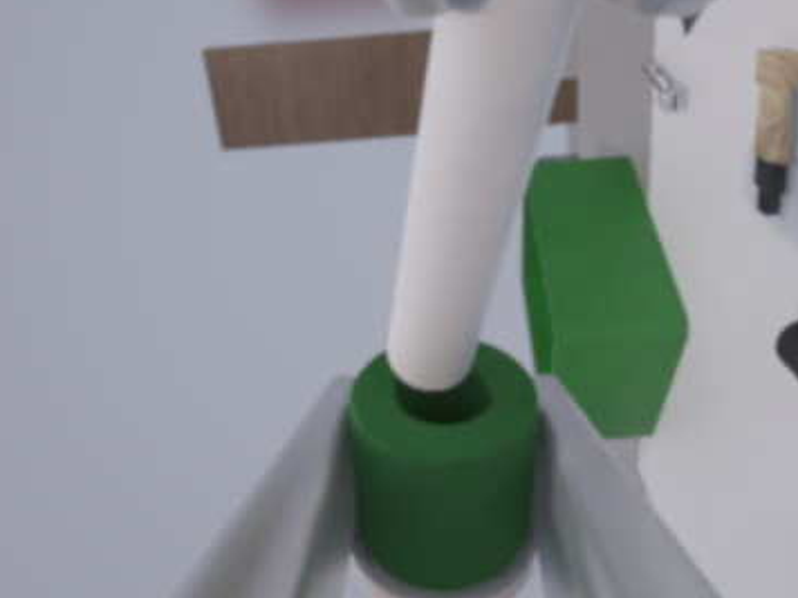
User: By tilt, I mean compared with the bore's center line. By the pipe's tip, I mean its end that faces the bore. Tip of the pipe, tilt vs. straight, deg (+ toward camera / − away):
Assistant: -20°
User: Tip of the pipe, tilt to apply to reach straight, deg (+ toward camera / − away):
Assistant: 20°
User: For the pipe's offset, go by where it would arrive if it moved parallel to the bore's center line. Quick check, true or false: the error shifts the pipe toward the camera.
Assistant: False
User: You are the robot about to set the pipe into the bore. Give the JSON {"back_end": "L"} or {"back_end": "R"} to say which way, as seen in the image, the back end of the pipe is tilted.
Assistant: {"back_end": "R"}
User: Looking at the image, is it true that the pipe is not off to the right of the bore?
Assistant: Yes
